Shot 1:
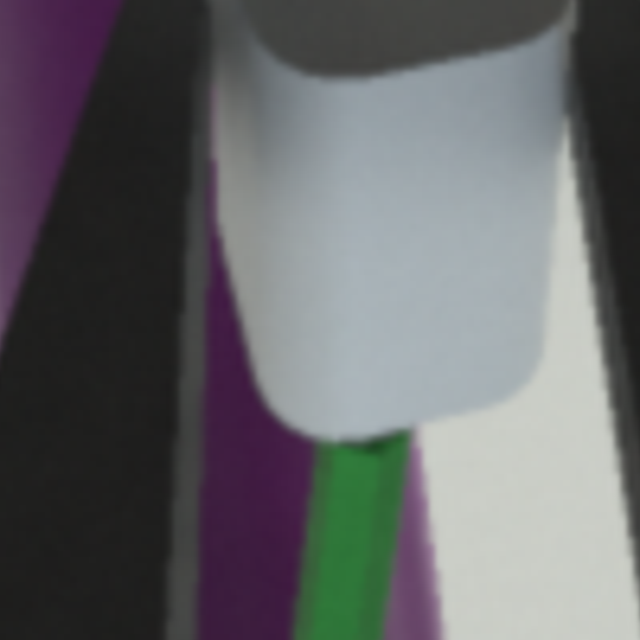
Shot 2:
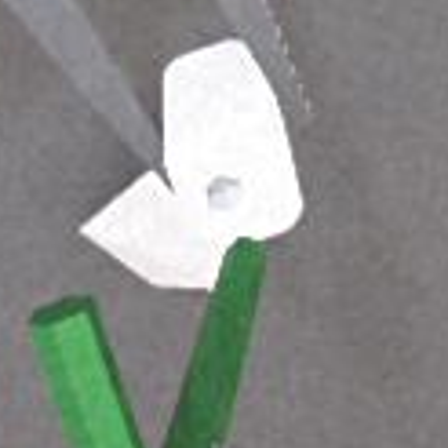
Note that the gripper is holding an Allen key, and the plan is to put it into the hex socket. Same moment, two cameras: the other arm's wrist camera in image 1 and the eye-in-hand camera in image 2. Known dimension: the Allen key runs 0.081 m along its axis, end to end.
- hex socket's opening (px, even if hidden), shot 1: (348, 286)
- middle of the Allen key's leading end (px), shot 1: (368, 415)
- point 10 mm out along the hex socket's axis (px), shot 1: (347, 378)
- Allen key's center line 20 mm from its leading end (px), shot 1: (341, 617)
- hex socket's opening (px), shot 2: (224, 195)
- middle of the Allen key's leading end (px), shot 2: (246, 253)
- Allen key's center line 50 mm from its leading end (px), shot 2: (197, 429)
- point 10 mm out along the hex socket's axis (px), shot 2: (228, 224)
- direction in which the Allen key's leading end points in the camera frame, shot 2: [0.15, -0.28, 0.95]
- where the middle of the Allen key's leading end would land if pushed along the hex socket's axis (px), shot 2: (239, 200)
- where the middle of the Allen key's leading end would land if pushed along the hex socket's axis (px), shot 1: (370, 259)
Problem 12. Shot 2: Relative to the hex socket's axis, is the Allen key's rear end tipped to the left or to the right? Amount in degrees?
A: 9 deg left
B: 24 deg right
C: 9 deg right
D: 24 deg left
A
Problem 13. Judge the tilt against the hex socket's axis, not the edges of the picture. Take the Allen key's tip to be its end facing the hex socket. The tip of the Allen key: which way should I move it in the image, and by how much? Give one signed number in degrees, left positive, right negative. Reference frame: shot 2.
9°
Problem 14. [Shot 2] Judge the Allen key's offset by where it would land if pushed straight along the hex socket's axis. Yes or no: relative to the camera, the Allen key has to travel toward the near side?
Yes
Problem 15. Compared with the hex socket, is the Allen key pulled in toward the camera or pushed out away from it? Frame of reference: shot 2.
Pushed out
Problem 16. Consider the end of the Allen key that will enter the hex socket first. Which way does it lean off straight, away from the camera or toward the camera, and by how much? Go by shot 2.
Away from the camera, 7°
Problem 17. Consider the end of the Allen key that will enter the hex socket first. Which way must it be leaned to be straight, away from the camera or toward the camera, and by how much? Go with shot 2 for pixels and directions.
Toward the camera, 7°
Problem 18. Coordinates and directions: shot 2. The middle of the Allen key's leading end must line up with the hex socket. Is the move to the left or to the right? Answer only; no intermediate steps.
left
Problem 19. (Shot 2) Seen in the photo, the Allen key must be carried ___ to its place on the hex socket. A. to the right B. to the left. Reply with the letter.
B
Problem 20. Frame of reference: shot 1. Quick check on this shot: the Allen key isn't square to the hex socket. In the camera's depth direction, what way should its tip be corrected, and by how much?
Toward the camera, 10°
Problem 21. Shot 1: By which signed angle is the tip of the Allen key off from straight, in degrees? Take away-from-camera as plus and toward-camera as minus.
+10°
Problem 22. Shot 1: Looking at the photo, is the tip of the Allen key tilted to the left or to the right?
To the right.
